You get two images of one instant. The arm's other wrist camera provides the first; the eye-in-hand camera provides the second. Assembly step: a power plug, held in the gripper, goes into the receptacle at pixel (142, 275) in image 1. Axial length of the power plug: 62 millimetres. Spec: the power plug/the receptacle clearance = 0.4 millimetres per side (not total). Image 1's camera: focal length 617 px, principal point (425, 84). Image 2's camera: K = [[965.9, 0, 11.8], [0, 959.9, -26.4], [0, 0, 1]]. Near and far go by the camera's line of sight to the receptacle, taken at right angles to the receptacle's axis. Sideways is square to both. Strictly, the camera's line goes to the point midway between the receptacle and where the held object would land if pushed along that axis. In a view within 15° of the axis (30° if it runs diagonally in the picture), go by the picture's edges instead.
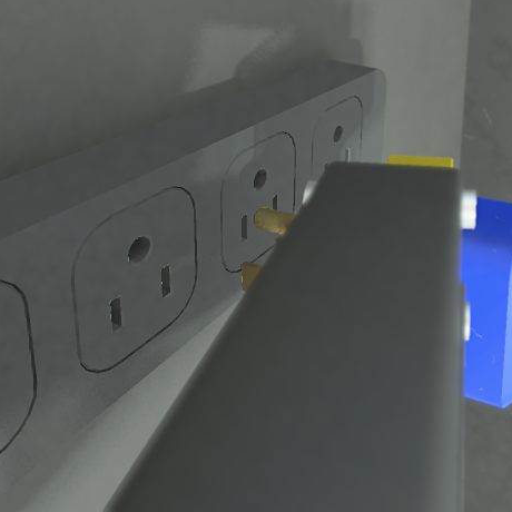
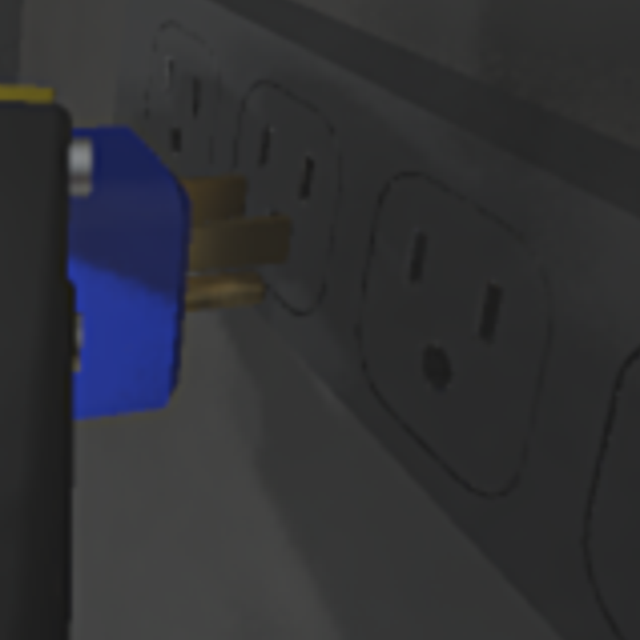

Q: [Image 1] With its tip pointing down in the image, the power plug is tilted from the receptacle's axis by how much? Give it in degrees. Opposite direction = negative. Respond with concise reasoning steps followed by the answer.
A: Tip at (259, 241)
50 mm back along its center line: (471, 291)
If it were straight, that would be at (467, 310)
The difference has a component of 18.3 px up in the image
At about 5.29 px/mm, that's 18.3 / 5.29 = 3.5 mm
Its tail end leans asin(3.5 / 50) = 4° that way, so its tip points down in the image
So: 4
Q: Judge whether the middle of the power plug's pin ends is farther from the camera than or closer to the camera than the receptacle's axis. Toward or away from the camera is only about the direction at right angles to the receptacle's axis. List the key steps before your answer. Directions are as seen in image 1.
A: Image 1: tip at (259, 241), receptacle at (142, 275)
Image 2: tip at (262, 248), receptacle at (442, 324)
Let g be the gap along the axis, d the offset away from image 1's camera, and s the offset downward in image 1
s ≈ -14.3 mm
In image 1 it looks 19.1 mm out along the axis: 0.78 g + 0.63 d + 0.04 s = 19.1
In image 2 it looks -11.5 mm across the axis (down is positive): -0.96 d - 0.28 s = -11.5
Solving: g = 12.2 mm, d = 16.2 mm
So: Farther
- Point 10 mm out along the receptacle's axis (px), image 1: (180, 290)
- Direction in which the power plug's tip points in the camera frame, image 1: [-0.93, -0.11, 0.35]
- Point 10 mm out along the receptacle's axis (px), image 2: (371, 329)
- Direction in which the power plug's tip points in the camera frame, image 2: [0.97, -0.03, 0.23]
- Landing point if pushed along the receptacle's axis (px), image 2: (339, 245)
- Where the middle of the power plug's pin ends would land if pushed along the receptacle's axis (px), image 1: (216, 227)
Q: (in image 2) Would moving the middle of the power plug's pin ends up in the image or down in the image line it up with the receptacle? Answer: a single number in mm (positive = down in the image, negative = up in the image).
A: 10.6
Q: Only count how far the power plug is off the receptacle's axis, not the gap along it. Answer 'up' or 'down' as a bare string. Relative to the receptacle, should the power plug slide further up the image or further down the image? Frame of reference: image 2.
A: down
